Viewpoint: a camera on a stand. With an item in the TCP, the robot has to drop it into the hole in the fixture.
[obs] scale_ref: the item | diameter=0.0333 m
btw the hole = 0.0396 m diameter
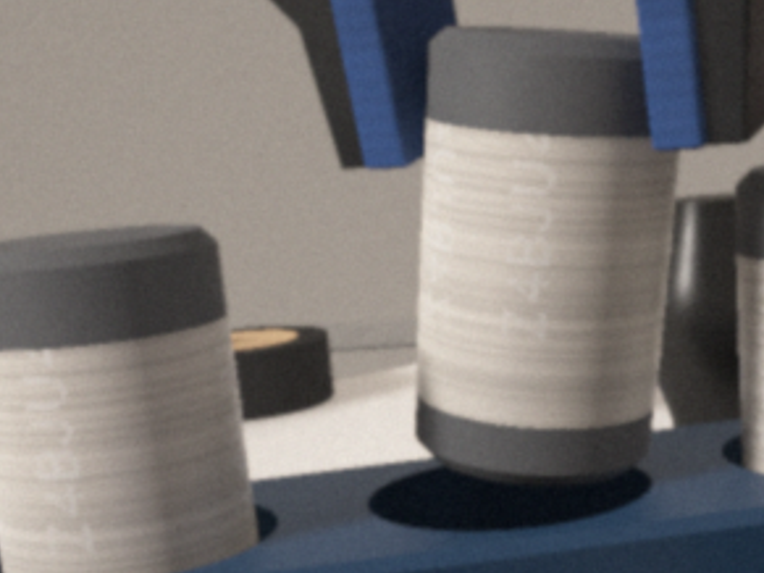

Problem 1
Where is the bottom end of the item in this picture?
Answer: (531, 451)

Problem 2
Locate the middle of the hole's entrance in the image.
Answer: (508, 490)

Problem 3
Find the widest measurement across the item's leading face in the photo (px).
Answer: 206 px

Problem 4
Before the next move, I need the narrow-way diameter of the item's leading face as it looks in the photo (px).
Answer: 62 px

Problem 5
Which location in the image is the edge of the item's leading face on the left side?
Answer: (428, 446)

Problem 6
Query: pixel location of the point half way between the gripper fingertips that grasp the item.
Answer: (557, 137)

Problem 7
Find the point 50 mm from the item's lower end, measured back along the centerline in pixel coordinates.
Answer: (556, 82)

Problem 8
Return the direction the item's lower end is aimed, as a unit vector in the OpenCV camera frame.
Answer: [-0.05, 0.93, 0.37]

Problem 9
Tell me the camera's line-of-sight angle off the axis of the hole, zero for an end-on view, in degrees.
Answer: 75°

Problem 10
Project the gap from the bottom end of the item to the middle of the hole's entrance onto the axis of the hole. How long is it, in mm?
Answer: 3.6 mm

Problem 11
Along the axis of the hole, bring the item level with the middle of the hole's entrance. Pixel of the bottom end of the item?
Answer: (533, 475)

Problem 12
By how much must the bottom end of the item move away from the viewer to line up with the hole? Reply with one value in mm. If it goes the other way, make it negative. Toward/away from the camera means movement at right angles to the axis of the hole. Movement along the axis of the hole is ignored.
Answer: -6.7

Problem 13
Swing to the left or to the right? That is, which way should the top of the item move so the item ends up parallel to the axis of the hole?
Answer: Left

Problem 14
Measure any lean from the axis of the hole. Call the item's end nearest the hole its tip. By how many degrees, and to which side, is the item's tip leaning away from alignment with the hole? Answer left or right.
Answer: 8 degrees, left

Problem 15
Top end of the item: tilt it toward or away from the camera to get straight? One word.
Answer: away

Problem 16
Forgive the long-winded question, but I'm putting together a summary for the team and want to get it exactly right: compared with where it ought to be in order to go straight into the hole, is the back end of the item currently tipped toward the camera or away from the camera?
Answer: Toward

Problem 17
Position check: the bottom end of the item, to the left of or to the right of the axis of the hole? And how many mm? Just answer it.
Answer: Right, 3.5 mm

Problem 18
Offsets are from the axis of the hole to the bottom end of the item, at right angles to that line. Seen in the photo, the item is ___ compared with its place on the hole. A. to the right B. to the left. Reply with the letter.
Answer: A

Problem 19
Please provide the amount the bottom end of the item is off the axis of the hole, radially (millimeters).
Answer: 7.6 mm
